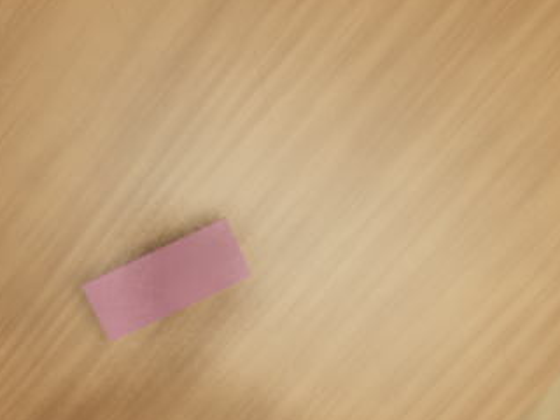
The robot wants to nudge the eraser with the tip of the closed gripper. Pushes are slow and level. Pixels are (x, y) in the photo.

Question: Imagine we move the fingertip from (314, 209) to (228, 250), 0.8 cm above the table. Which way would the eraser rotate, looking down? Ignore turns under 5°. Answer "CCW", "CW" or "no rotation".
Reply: no rotation
